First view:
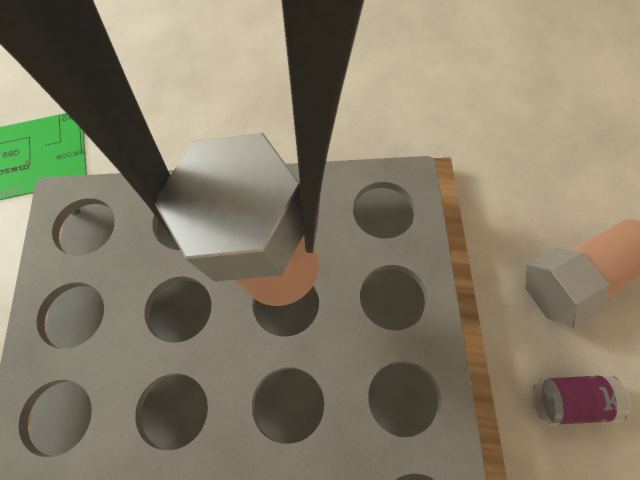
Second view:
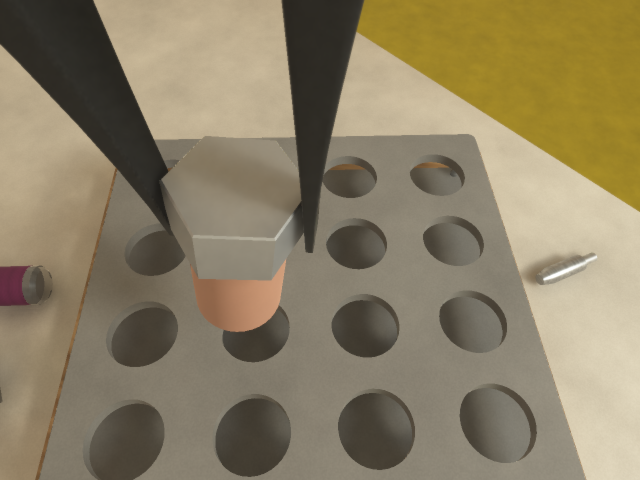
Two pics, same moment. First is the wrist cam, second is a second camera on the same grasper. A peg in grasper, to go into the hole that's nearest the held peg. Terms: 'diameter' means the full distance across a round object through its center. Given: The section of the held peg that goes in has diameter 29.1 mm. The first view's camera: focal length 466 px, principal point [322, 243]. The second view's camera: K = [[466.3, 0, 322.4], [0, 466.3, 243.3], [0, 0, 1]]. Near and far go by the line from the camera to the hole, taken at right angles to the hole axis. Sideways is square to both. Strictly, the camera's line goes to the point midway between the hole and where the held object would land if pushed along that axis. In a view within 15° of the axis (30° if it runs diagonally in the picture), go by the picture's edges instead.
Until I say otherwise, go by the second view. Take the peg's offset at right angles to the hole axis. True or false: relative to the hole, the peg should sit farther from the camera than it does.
True
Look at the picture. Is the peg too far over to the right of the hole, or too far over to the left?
left
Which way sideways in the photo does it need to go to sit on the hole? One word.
right
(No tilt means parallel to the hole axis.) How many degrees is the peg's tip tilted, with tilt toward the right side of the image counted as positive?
-7°
